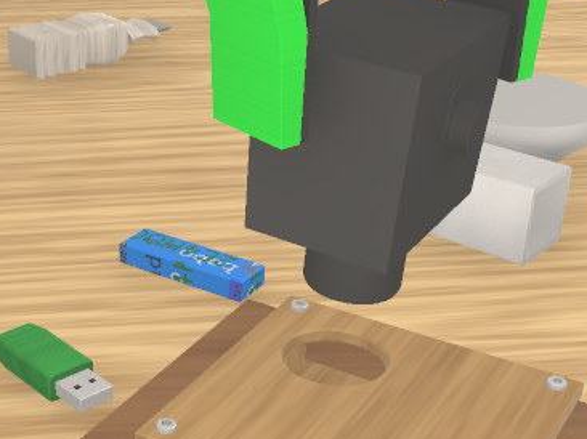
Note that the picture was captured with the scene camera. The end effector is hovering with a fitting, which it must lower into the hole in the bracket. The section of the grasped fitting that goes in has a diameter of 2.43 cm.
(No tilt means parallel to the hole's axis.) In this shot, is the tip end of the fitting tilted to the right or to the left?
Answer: It's tilted to the left.
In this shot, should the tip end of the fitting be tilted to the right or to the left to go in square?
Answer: It should be tilted to the right.
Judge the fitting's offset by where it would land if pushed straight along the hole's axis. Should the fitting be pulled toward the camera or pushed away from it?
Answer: pushed
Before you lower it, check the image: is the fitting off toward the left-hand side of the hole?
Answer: No
